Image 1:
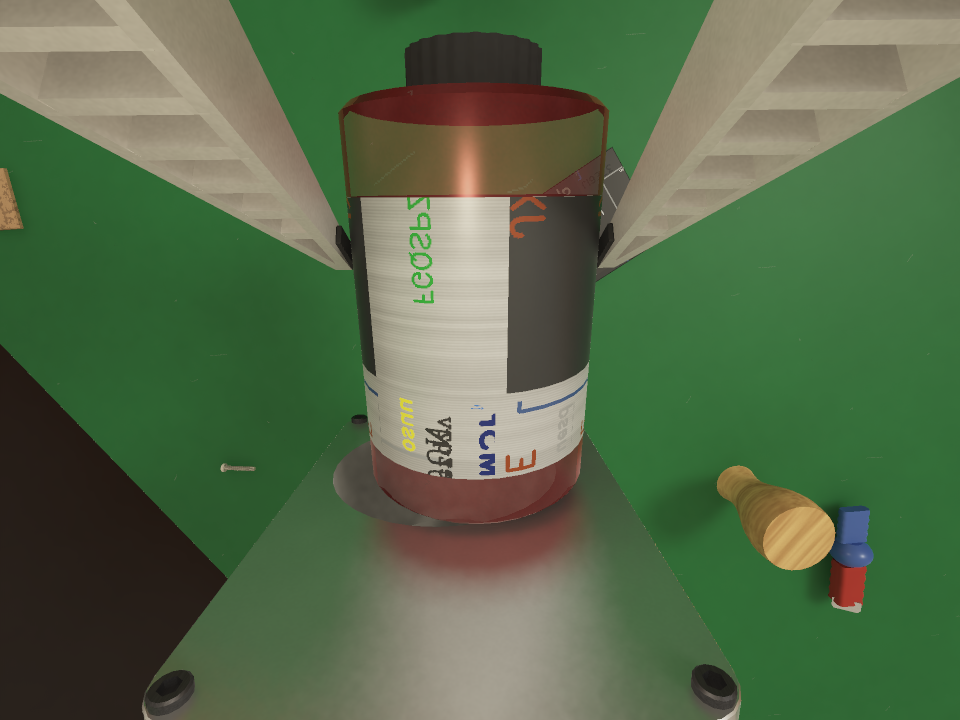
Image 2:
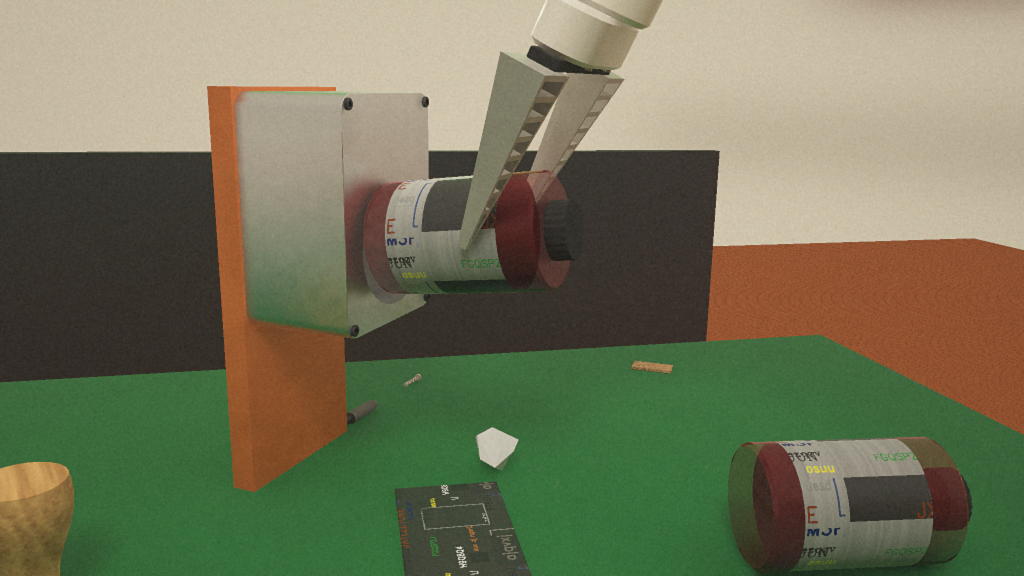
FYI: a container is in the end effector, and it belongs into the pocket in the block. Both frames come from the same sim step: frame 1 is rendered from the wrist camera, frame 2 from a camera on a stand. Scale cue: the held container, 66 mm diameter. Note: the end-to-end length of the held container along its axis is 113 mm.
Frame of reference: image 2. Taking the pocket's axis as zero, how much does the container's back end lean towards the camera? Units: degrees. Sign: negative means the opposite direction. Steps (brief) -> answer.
If it were straight, the container would be seen about 61° from end-on
It's seen about 59° from end-on
Its back end leans 61 - 59 = 2° closer to the camera, so its leading end points farther from the camera
Answer: 2
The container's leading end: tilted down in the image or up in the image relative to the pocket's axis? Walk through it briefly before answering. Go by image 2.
Leading end at [392, 238]
50 mm back along its center line: [468, 234]
If it were straight, that would be at [469, 245]
The difference has a component of 10.7 px up in the image
At about 1.77 px/mm, that's 10.7 / 1.77 = 6.0 mm
Its back end leans asin(6.0 / 50) = 7° that way, so its leading end points down in the image
Answer: down
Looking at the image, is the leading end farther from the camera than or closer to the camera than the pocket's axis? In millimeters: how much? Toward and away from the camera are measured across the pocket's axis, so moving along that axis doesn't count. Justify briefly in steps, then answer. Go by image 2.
Image 2: leading end at [392, 238], pocket at [394, 243]
Image 1: leading end at [476, 459], pocket at [446, 463]
Let g be the gap along the axis, d the offset away from image 2's camera, and s the offset downward in image 2
s ≈ -2.9 mm
In image 2 it looks -2.0 mm out along the axis: 0.87 g + 0.49 d = -2.0
In image 1 it looks 10.0 mm across the axis (right is positive): -0.96 d + 0.28 s = 10.0
Solving: g = 4.0 mm, d = -11.3 mm
Answer: closer, 11.3 mm
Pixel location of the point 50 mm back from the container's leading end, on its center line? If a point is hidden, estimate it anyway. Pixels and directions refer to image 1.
[475, 309]
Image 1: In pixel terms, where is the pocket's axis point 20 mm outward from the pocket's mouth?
[444, 407]
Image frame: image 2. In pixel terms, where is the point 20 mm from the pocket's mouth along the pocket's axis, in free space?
[424, 246]
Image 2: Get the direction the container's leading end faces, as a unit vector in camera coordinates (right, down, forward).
[-0.92, 0.02, 0.39]
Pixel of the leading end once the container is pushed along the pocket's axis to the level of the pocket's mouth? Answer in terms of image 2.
[386, 238]
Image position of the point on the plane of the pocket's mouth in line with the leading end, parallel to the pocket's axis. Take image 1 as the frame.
[476, 470]
